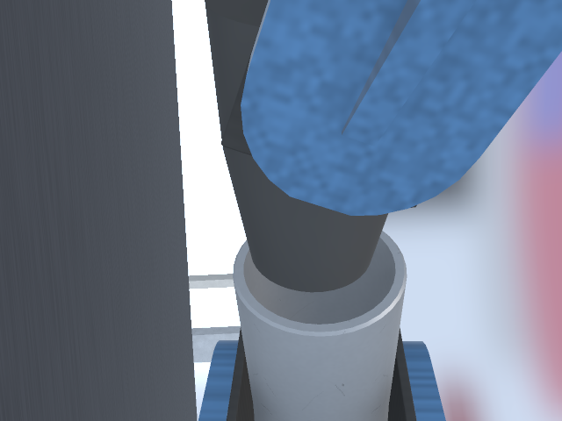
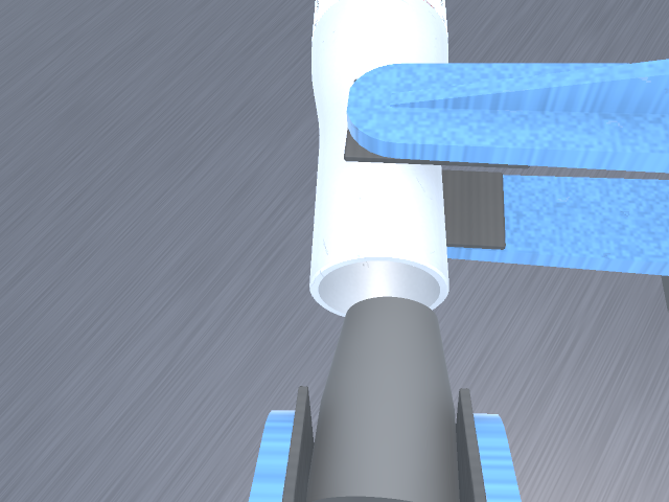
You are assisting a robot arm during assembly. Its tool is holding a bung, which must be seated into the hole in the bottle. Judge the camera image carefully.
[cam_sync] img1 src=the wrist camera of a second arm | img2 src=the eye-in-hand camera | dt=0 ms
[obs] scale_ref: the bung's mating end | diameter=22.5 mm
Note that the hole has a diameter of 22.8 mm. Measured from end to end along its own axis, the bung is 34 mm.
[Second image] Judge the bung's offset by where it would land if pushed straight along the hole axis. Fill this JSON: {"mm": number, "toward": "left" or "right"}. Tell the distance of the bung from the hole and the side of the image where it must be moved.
{"mm": 2.3, "toward": "left"}
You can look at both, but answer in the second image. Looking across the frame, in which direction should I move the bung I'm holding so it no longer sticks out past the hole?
To the left.
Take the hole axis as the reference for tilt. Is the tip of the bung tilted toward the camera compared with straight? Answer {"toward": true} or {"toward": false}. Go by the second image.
{"toward": false}
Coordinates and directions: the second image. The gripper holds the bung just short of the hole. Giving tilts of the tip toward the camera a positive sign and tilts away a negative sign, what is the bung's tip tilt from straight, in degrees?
-2.9°
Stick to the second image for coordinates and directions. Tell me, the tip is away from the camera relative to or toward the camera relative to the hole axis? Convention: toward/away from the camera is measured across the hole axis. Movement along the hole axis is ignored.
away
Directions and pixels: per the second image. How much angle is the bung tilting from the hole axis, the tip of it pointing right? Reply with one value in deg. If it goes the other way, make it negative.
3.0
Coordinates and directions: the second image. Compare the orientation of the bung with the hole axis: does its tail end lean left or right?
left
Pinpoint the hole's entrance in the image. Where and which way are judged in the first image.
(318, 263)
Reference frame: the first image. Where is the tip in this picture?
(310, 249)
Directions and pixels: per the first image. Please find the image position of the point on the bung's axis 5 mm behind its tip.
(312, 221)
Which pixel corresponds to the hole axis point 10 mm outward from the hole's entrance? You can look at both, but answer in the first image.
(318, 212)
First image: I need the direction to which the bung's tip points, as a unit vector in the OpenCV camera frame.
[0.00, 0.81, 0.59]
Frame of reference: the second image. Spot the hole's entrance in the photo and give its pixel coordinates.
(378, 292)
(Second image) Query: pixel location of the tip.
(391, 320)
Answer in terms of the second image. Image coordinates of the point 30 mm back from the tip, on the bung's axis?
(382, 489)
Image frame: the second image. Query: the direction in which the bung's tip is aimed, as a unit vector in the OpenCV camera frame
[0.10, -0.82, 0.57]
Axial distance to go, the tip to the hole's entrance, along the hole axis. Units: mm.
5.3 mm
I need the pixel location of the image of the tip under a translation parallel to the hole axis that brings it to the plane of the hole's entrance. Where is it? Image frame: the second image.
(391, 295)
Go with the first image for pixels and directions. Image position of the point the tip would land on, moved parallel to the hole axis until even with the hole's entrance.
(311, 275)
